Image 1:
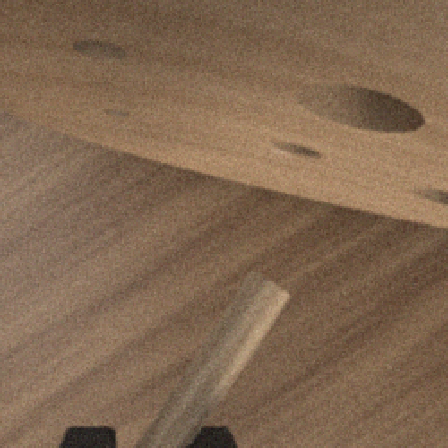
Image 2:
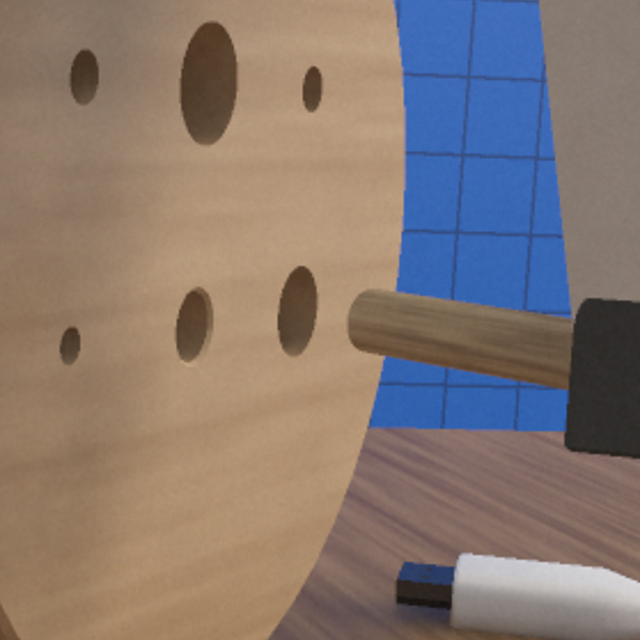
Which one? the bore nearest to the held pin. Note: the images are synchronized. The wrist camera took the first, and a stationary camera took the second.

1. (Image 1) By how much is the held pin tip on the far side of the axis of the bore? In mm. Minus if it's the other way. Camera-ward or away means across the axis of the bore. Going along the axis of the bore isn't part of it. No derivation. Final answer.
-3.0
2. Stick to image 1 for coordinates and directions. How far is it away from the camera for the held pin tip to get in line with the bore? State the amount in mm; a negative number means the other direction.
3.0
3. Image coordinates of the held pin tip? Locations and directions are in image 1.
[271, 283]
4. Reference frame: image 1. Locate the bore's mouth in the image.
[292, 150]
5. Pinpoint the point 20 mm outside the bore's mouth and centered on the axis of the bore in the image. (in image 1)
[270, 267]
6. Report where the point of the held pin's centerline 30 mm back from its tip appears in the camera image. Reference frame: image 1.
[168, 435]
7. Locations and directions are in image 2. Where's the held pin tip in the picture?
[370, 320]
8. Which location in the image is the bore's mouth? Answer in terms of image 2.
[194, 327]
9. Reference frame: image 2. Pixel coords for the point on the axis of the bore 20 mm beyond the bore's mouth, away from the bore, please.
[349, 345]
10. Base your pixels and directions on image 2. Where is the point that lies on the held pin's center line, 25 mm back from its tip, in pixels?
[544, 349]
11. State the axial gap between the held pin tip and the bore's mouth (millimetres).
22.4 mm
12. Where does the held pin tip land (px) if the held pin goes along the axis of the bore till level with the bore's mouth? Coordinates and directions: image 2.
[196, 301]
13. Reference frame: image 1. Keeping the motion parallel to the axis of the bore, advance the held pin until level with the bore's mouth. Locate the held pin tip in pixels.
[297, 147]
